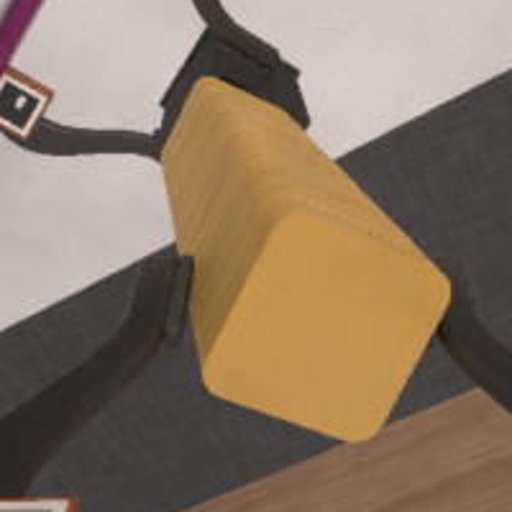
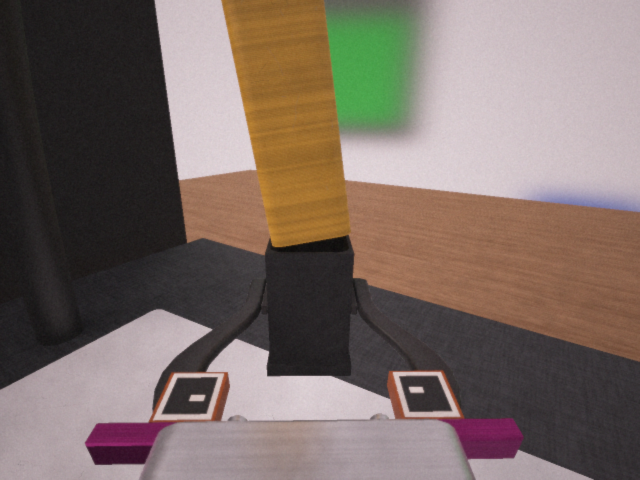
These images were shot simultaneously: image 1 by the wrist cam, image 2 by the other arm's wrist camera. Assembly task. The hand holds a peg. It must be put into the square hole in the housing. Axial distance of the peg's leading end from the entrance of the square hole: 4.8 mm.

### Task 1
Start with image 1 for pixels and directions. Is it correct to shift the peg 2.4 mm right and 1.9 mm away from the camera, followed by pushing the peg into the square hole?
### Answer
Not yet. Tilt the peg's back end 7 degrees left and 7 degrees away from the camera, pivoting on its tip. Roll it 5 degrees clockwise, as seen from its back end. Then make that move, and slide it straight in.
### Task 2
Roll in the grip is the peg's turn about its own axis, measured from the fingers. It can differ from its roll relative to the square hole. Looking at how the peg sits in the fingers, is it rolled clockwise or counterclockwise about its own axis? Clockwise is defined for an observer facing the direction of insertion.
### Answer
clockwise
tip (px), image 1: (225, 140)
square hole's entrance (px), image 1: (233, 140)
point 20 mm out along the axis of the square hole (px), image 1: (235, 164)
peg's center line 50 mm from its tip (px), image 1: (251, 187)
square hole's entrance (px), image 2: (309, 237)
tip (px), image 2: (309, 229)
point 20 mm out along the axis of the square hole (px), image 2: (310, 191)
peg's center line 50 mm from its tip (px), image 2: (288, 99)
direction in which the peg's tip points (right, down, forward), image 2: [0.14, 0.93, 0.34]
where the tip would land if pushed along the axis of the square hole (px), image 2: (309, 239)
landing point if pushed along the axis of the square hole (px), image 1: (225, 134)
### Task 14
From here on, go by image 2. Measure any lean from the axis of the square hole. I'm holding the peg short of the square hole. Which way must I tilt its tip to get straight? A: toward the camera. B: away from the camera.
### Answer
B
